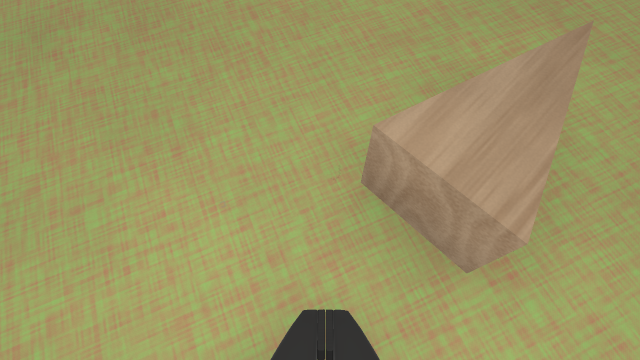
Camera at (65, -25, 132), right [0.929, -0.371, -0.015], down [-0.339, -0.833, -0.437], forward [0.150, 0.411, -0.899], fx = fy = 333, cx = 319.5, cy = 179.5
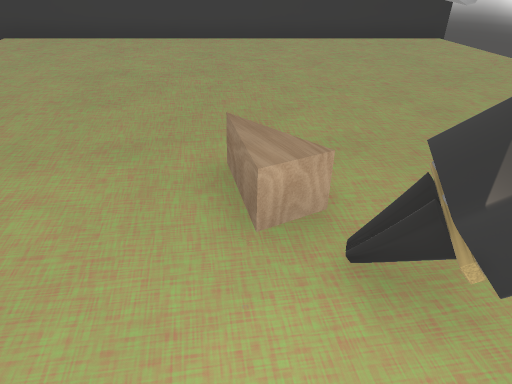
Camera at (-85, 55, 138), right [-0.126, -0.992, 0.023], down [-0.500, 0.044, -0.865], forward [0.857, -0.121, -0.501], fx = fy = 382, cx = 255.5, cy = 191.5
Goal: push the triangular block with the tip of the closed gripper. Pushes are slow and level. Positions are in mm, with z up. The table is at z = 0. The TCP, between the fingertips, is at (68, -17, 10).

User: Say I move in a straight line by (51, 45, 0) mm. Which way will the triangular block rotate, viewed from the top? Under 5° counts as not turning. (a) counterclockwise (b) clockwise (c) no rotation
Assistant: b
